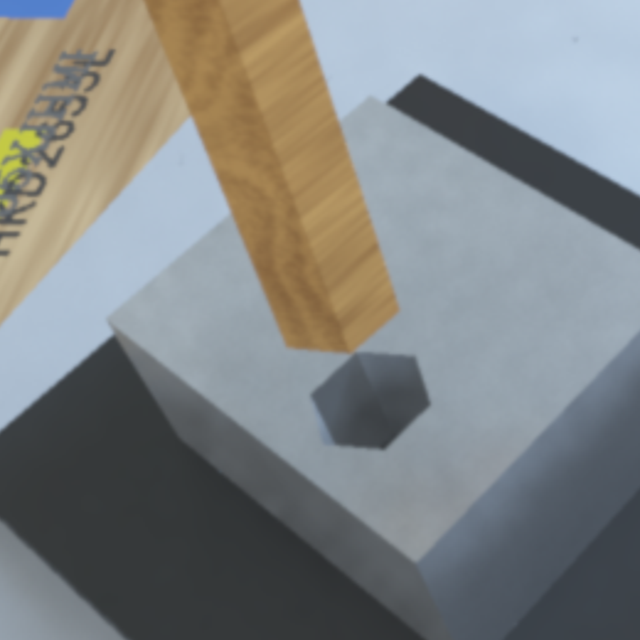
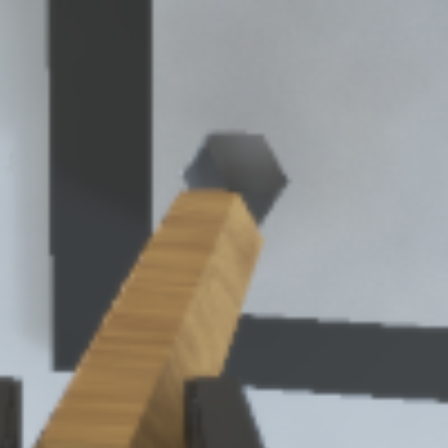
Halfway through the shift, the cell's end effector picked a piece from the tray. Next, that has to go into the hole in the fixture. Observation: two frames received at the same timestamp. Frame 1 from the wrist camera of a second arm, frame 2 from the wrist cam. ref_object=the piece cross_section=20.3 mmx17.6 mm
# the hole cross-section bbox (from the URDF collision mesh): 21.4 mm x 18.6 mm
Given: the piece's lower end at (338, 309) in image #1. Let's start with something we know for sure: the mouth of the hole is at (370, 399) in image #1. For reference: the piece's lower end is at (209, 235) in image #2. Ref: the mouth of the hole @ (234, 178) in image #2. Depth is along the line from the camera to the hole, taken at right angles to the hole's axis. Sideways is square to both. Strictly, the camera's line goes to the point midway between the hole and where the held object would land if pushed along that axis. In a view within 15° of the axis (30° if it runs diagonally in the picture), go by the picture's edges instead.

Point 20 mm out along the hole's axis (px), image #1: (337, 327)
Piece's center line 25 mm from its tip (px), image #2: (189, 280)
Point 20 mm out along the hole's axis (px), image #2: (217, 206)
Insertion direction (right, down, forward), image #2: [0.25, -0.20, 0.95]
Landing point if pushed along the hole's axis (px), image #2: (234, 195)
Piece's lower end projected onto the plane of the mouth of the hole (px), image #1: (383, 410)

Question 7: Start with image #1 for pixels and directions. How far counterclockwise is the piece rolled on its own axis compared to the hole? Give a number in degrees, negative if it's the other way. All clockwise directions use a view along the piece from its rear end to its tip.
-0.2

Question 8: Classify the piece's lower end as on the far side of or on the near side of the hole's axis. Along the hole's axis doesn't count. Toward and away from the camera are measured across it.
Near side

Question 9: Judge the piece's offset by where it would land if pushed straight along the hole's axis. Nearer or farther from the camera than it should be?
nearer

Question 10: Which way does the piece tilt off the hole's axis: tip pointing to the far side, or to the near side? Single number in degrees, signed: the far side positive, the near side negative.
-1.2

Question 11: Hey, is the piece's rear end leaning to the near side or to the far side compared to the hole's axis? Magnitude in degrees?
1.2 degrees to the far side

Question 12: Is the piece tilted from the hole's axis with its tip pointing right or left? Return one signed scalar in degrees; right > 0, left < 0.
-2.7

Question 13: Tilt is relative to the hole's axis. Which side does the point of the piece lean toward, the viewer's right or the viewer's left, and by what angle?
The viewer's left, 2.7°

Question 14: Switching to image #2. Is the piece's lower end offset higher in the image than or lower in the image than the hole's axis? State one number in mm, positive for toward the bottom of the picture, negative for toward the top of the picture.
3.4

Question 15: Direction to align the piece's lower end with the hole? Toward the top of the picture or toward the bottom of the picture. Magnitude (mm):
3.4 mm up
